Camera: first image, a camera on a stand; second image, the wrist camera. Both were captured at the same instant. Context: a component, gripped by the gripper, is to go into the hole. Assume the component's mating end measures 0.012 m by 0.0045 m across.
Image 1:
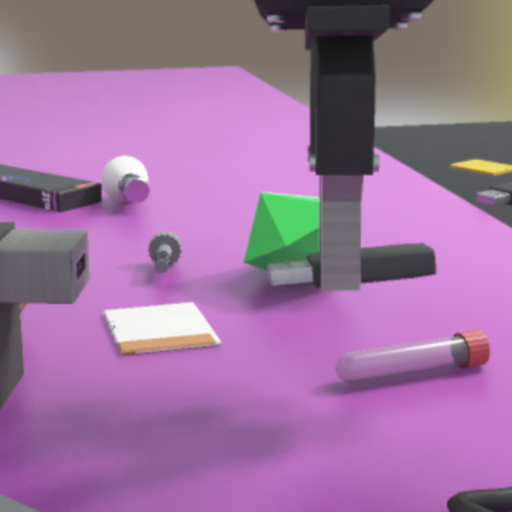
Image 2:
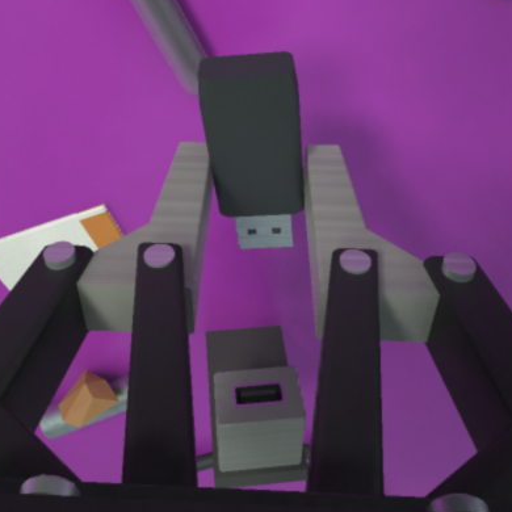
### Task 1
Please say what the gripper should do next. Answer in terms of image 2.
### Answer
Tilt the component's rear end 6° right and 6° away from the camera, pivoting on its tip. Turn it 8° counterclockwise, as seen from its rear end. Shift the component 0.7 mm left and 1.8 mm toward the camera. Then slide it straight in.
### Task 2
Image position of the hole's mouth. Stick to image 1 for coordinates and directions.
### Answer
(81, 265)
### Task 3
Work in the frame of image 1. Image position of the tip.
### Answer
(269, 275)
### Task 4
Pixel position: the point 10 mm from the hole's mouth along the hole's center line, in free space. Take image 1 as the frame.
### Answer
(114, 266)
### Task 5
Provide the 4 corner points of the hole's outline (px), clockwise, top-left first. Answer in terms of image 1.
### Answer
(84, 251), (85, 268), (76, 281), (76, 263)
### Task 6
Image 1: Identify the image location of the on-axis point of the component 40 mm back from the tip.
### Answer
(408, 260)
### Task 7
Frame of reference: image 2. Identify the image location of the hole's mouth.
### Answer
(258, 394)
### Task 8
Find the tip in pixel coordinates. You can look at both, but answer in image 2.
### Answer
(266, 240)
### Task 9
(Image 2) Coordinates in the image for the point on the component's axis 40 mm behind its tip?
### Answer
(248, 93)
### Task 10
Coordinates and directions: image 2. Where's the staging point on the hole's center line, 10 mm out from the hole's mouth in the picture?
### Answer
(259, 371)
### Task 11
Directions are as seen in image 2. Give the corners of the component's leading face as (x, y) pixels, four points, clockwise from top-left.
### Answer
(240, 234), (292, 231), (293, 247), (239, 249)
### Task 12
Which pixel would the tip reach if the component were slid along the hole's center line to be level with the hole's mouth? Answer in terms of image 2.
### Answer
(261, 388)
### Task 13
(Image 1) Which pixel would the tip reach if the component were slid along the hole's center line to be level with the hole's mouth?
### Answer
(80, 272)
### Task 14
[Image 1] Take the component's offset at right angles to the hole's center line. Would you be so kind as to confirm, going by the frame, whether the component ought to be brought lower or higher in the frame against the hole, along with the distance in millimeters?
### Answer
Higher, 1.9 mm
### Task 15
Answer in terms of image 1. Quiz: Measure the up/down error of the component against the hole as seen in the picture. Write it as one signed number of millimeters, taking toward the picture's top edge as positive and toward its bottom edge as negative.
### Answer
-1.9 mm
